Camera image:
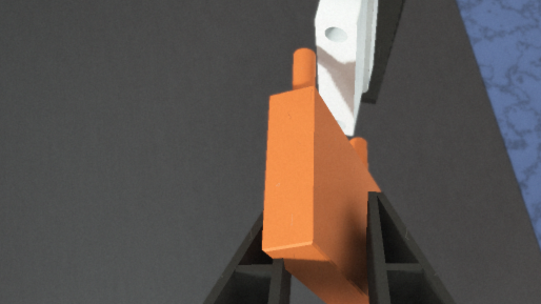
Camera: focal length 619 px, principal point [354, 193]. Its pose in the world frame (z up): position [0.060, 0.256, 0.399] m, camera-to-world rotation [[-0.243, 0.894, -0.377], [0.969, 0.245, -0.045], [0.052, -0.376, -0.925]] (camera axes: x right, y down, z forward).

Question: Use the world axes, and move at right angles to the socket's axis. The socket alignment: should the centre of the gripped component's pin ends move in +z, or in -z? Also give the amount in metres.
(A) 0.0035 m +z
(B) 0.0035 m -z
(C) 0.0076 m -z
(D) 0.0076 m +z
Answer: A
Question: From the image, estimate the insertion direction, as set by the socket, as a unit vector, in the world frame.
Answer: [-1.00, -0.06, -0.04]
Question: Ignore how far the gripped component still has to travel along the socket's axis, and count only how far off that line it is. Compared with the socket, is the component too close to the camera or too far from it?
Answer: Too far
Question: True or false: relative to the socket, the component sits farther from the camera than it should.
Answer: True
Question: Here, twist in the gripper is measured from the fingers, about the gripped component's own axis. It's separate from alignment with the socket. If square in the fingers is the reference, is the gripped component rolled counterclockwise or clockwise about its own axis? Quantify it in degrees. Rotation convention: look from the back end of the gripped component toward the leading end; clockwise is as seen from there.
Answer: 21° counterclockwise
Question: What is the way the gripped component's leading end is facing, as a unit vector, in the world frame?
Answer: [-0.96, -0.26, -0.12]
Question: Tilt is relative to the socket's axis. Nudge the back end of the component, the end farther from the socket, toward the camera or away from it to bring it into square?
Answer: Away from it
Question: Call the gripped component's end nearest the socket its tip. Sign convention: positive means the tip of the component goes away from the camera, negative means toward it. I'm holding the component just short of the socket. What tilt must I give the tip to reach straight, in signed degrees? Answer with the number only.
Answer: -5
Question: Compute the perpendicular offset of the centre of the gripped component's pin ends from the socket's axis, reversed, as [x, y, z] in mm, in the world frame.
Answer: [-0.1, 0.0, 3.5]
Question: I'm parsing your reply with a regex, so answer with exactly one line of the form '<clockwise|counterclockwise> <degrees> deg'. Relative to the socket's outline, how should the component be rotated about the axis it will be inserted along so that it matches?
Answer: clockwise 20 deg
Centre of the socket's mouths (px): [336, 84]
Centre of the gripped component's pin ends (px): [333, 101]
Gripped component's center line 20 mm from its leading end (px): [334, 172]
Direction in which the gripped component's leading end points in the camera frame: [-0.02, -0.88, 0.48]
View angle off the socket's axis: 56°
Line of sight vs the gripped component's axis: 53°
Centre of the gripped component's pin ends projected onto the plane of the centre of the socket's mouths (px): [335, 93]
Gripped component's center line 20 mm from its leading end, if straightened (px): [317, 173]
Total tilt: 12°
